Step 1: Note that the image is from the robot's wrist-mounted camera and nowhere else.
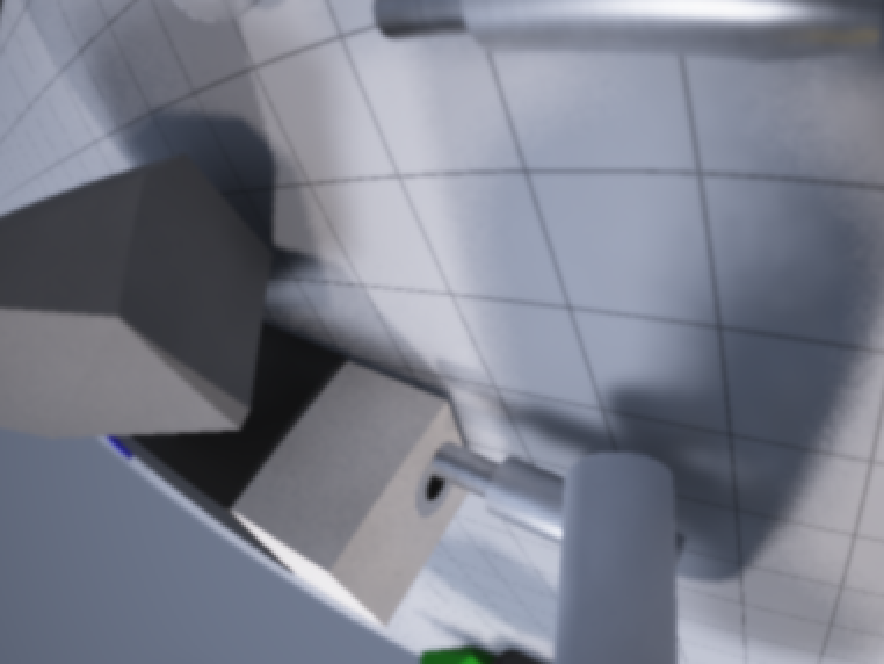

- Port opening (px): [436, 484]
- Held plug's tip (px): [439, 456]
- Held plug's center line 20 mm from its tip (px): [558, 509]
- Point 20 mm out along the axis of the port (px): [544, 531]
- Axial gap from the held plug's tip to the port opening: 3.3 mm
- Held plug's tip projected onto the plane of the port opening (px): [421, 448]

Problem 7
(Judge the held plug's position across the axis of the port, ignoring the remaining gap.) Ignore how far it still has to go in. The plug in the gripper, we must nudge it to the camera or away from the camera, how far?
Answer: Away from the camera, 9.3 mm.

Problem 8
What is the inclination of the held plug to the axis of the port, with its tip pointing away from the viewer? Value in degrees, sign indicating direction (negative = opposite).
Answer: 2

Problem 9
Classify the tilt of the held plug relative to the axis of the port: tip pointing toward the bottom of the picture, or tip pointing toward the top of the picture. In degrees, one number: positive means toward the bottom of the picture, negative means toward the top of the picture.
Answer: -1

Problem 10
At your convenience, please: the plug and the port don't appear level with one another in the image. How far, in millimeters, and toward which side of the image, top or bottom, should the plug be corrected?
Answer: Toward the bottom, 4.1 mm

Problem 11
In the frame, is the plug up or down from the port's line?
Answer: It's up from the line in the frame.
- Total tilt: 2°
